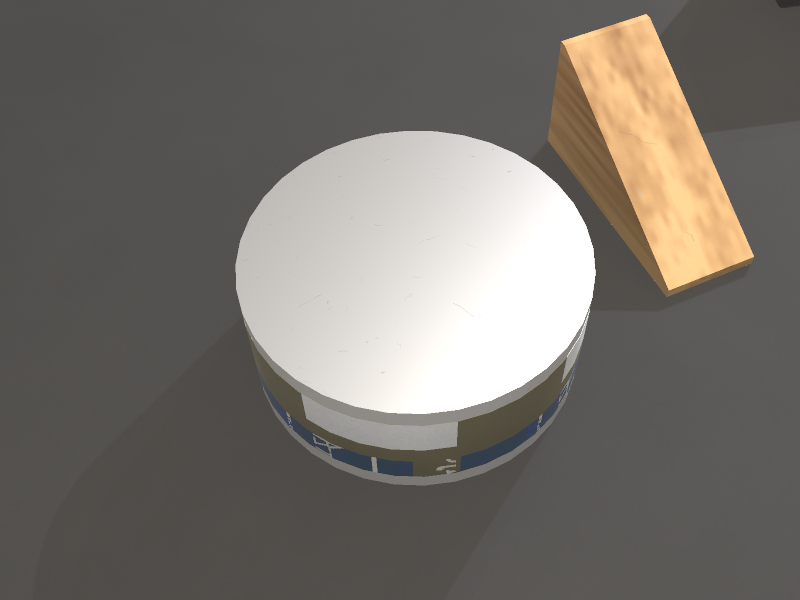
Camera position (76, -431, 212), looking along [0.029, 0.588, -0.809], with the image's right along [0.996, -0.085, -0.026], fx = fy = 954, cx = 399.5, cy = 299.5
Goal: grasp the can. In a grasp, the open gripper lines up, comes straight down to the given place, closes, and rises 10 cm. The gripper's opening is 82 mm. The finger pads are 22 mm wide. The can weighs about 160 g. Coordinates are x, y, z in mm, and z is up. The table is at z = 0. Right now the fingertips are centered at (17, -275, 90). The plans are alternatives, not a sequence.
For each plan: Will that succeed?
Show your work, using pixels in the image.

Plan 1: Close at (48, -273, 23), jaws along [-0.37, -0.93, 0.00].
Open fingertips: (190, 377) and (311, 137)
Their height above the table: 23 mm
Way in: clear.
The fingers overlap it by 12 mm from their tips.
They meet a corner or a slope.
That's too steep for friction to hold.
Answer: No

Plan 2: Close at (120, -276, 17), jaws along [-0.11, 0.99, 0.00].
Open fingertips: (497, 139) and (586, 378)
Their height above the table: 17 mm
Way in: a finger hits the can at (553, 352).
Answer: No
